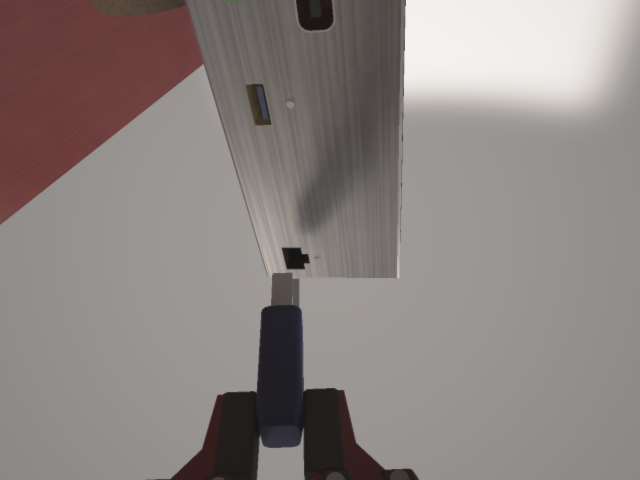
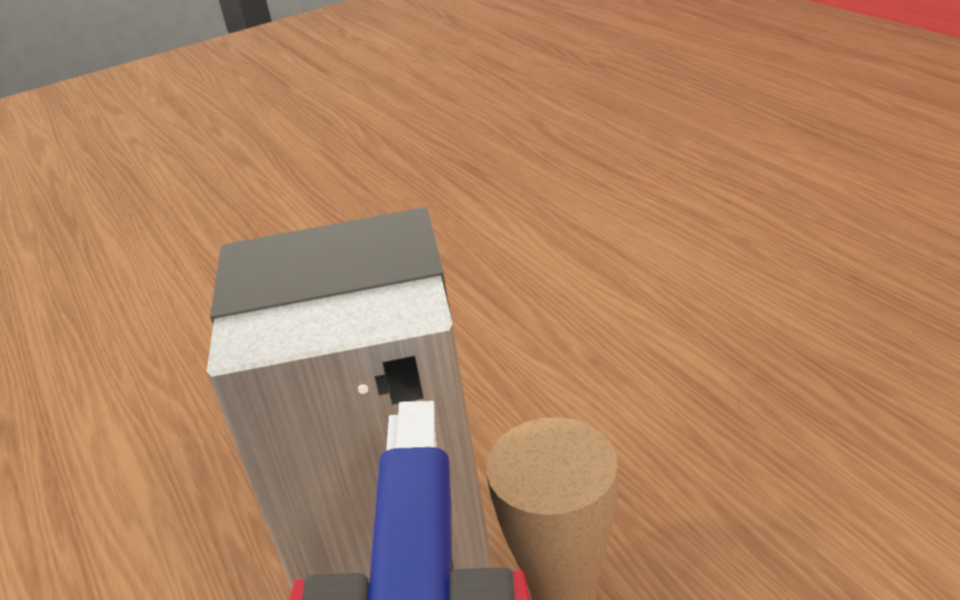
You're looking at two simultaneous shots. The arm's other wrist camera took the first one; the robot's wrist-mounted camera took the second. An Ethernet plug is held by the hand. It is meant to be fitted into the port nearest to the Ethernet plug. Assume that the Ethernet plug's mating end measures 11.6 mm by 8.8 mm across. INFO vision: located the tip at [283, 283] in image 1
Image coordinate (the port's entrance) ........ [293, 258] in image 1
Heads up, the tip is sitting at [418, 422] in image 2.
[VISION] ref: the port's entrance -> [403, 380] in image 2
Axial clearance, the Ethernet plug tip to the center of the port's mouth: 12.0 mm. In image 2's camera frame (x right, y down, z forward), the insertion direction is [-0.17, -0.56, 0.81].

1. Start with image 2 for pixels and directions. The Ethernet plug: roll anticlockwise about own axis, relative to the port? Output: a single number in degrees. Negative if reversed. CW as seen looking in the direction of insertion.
-5

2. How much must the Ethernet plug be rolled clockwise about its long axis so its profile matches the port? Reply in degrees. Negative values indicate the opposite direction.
-5

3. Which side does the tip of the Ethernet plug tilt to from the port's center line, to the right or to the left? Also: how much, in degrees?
8° right

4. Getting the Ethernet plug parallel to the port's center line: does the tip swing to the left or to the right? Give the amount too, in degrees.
8° left

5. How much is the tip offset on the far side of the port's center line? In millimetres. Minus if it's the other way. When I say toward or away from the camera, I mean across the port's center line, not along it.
1.2

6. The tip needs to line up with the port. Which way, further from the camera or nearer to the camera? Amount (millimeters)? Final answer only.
1.2 mm nearer

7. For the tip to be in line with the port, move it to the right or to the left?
left

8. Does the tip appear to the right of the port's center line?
yes
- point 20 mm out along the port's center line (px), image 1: [285, 304]
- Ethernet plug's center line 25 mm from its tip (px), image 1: [282, 348]
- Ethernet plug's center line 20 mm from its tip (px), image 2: [415, 500]
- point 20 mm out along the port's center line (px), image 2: [413, 448]
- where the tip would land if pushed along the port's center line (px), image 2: [412, 383]
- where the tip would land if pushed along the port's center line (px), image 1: [288, 256]

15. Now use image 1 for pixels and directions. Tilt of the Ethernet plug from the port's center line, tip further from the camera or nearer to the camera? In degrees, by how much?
2° further

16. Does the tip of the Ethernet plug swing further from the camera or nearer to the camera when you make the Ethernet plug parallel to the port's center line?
nearer
